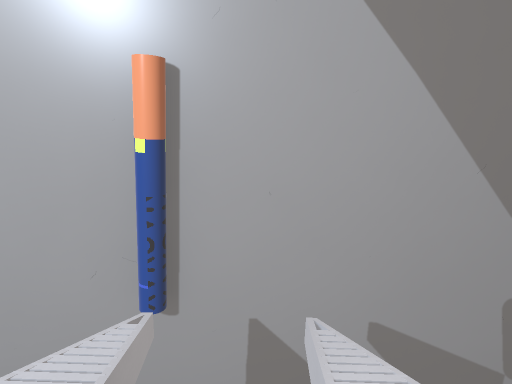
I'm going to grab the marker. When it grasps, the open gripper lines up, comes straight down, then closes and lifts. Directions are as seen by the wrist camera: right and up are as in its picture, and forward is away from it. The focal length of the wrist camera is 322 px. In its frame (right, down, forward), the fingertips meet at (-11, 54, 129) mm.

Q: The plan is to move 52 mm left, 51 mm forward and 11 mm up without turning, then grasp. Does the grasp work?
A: No.

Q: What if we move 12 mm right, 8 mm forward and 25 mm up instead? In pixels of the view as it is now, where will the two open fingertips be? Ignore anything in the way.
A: (188, 257) and (330, 262)
